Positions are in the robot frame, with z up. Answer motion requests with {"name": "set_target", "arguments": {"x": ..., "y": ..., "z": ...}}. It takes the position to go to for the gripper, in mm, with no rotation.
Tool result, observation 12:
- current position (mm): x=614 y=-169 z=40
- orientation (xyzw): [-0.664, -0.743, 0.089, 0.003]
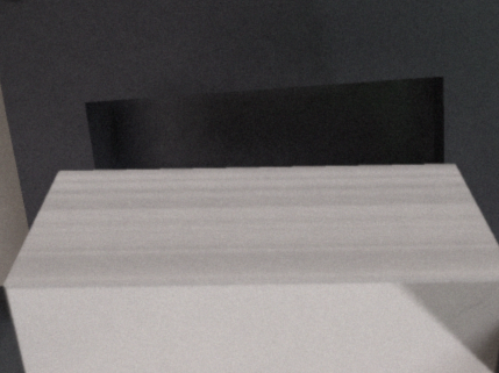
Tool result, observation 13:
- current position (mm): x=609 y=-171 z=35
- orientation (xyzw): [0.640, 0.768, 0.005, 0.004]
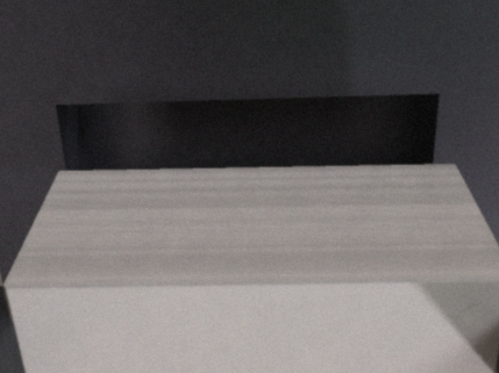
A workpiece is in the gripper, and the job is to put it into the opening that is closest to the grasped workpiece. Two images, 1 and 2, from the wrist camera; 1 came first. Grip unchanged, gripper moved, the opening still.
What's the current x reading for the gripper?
609 mm

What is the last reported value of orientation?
[0.640, 0.768, 0.005, 0.004]
